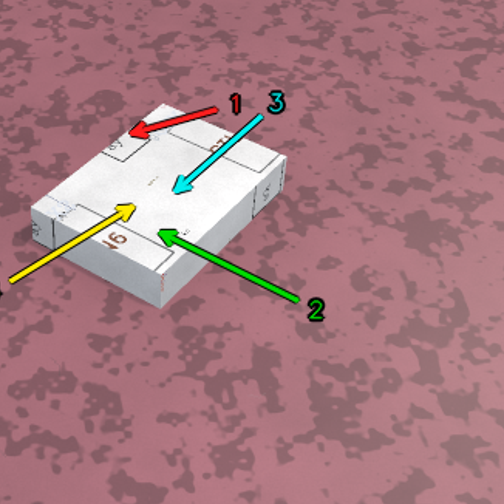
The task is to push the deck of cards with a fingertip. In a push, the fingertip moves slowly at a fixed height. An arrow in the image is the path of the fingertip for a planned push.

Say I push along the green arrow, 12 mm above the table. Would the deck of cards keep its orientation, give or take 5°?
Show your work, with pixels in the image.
The push goes from (296, 299) to (161, 232).
In the image, it goes mostly left.
The center of mass is at (161, 198). Projected to the push's height, it's at (161, 192).
The push's line passes below the center of mass.
Pushing left, below the center of mass, turns it clockwise.
Answer: No.
